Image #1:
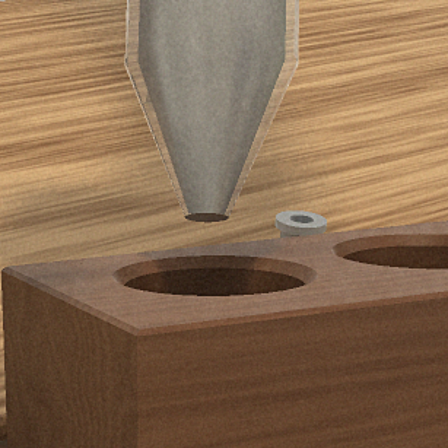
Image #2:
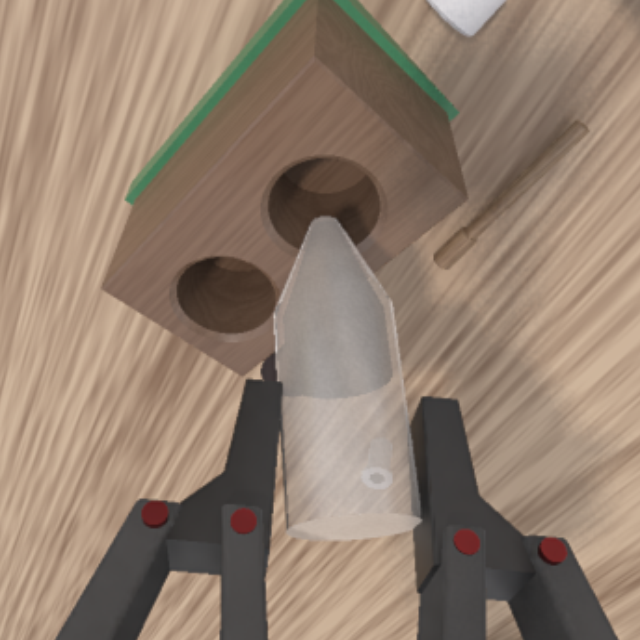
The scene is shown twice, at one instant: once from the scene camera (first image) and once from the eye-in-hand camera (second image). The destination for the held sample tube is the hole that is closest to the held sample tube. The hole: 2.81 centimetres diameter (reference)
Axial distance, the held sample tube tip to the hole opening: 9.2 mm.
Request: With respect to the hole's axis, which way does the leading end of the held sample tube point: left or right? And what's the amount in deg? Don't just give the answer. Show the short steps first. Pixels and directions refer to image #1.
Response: Leading end at (206, 217)
30 mm back along its center line: (211, 24)
If it were straight, that would be at (207, 12)
The difference has a component of 4.5 px right
At about 6.75 px/mm, that's 4.5 / 6.75 = 0.7 mm
Its back end leans asin(0.7 / 30) = 1° that way, so its leading end points left
Answer: 1 deg left

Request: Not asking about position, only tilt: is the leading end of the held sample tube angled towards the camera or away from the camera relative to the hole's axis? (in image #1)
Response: Towards

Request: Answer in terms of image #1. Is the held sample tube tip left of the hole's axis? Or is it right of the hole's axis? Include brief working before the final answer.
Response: Leading end at (206, 217), hole at (214, 274)
Gap along the axis ≈ 9.2 mm
Pushed straight in, it lands at (206, 277)
Its miss has a component of 7.7 px left
Scale that way ≈ 6.56 px/mm
Offset = 7.7 / 6.56 = 1.2 mm
Answer: Left

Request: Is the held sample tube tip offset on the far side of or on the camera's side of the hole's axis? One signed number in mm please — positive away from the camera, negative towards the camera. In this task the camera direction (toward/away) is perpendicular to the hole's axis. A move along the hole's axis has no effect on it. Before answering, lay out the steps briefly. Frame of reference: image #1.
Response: Image #1: leading end at (206, 217), hole at (214, 274)
Image #2: leading end at (324, 224), hole at (323, 212)
Let g be the gap along the axis, d the offset away from image #1's camera, and s the offset to the right in image #1
s ≈ -1.2 mm
In image #1 it looks 8.6 mm out along the axis: 0.98 g + 0.2 d = 8.6
In image #2 it looks 2.8 mm out along the axis: 0.55 g + 0.79 d + 0.28 s = 2.8
Solving: g = 9.3 mm, d = -2.5 mm
Answer: -2.5
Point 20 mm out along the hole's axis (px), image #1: (214, 143)
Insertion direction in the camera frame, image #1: [0.03, 0.96, 0.28]
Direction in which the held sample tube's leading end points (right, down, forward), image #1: [-0.04, 1.00, -0.09]
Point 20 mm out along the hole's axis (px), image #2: (322, 261)
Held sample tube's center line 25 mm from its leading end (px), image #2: (333, 318)
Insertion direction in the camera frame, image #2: [0.05, -0.69, 0.72]
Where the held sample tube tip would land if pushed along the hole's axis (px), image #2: (325, 203)
